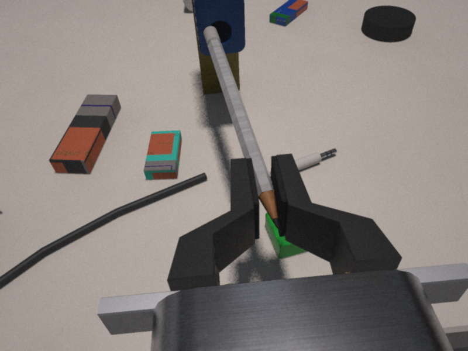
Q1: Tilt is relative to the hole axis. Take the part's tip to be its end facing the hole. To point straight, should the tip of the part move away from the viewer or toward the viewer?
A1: away

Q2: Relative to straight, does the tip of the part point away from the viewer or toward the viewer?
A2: toward

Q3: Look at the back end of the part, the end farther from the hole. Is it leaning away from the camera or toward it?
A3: Away

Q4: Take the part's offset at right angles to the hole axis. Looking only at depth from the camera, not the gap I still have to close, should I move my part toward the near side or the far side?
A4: Toward the far side.

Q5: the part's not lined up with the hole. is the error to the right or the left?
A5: to the left

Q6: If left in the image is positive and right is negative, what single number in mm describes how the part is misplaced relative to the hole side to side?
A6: +5.9 mm

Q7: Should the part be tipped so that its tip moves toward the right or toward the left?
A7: Its tip should move toward the right.

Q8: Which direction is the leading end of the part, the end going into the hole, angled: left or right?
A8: left
